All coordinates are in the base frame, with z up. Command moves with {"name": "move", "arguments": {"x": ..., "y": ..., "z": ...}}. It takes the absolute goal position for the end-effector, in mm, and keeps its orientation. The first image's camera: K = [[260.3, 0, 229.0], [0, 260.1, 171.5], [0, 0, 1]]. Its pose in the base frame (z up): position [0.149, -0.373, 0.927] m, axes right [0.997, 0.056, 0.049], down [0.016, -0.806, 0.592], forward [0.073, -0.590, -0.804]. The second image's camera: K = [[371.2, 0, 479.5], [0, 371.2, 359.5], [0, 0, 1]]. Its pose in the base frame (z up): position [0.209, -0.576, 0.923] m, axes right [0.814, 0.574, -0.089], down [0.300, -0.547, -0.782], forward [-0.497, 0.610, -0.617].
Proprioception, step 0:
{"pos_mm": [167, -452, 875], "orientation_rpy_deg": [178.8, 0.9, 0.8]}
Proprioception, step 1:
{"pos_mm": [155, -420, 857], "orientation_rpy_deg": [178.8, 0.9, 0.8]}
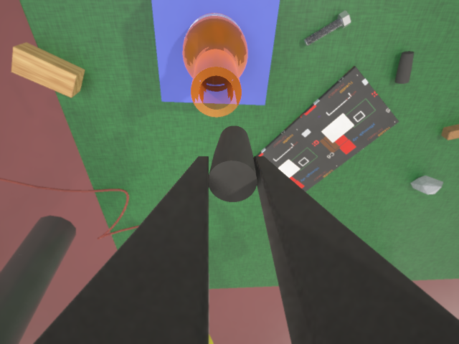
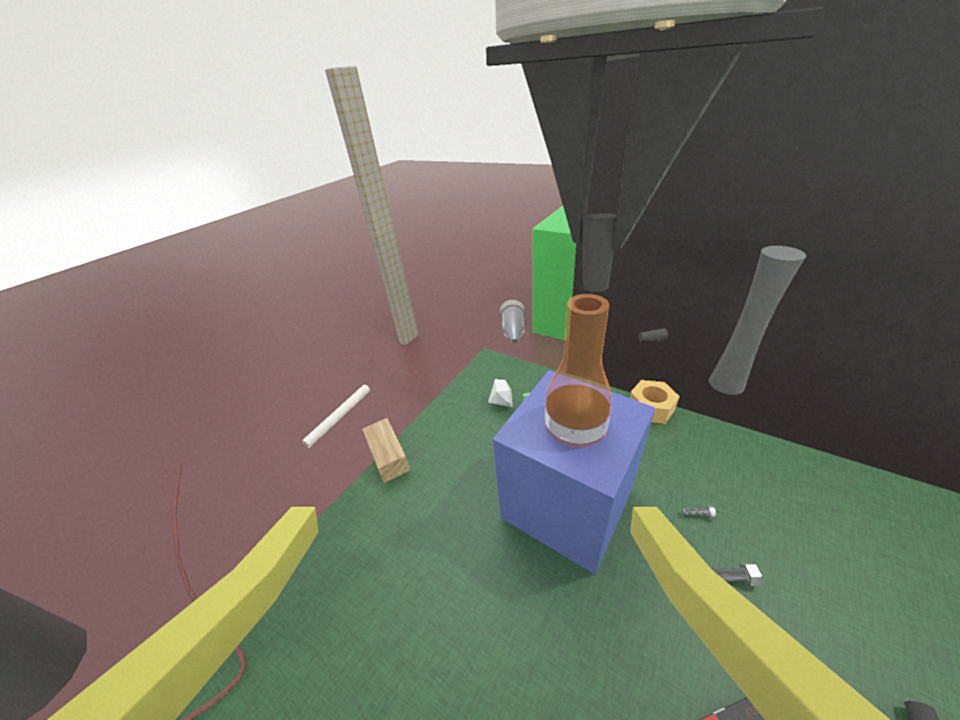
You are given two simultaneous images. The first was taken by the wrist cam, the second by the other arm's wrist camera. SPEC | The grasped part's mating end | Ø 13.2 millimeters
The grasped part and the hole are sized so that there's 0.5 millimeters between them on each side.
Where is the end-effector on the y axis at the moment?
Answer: -420
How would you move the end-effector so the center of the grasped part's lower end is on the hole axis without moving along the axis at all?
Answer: {"name": "move", "arguments": {"x": 148, "y": -408, "z": 857}}
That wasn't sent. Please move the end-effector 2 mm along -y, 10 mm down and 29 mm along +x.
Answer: {"name": "move", "arguments": {"x": 184, "y": -422, "z": 847}}
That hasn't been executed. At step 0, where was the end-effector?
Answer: [167, -452, 875]
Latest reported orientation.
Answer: [178.8, 0.9, 0.8]
